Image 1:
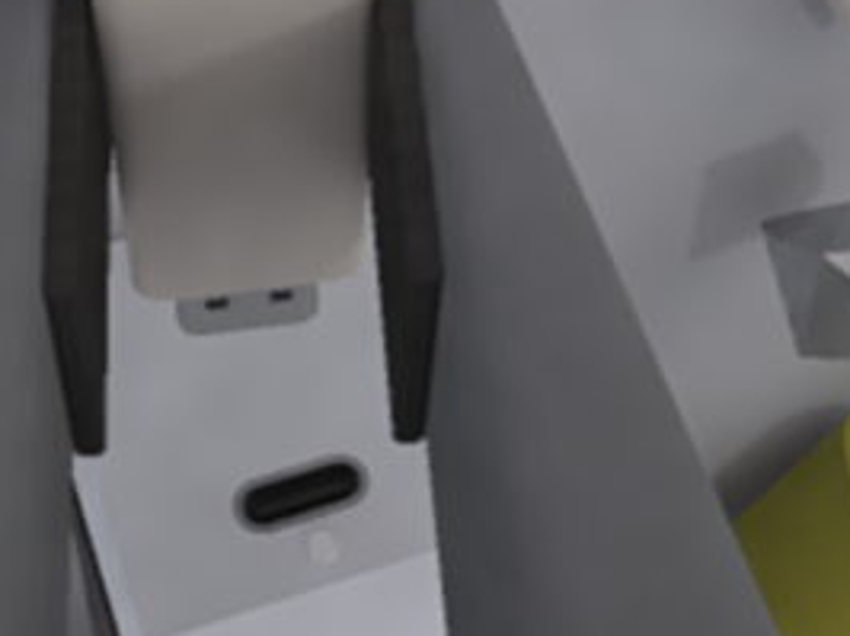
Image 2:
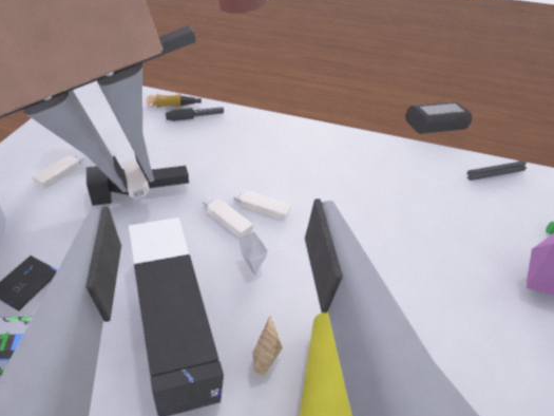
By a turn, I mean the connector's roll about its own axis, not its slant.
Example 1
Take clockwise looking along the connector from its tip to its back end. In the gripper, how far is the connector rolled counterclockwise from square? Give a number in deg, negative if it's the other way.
-5
